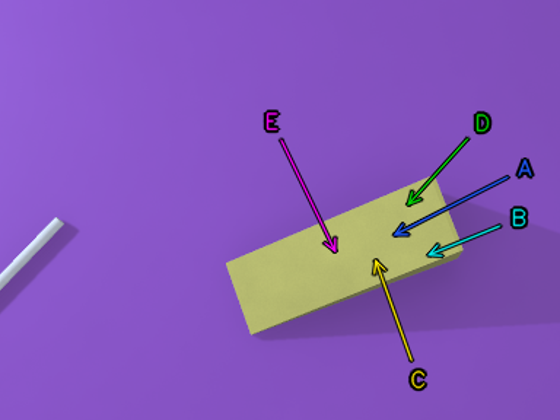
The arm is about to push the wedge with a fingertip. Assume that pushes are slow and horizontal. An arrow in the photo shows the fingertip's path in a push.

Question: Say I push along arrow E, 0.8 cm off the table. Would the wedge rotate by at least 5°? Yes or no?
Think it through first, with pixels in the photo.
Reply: The push goes from [281, 140] to [334, 250].
In the photo, it goes mostly down.
The center of mass is at [370, 247].
The push's line passes left of the center of mass.
Pushing down, left of the center of mass, turns it counterclockwise.
Answer: Yes
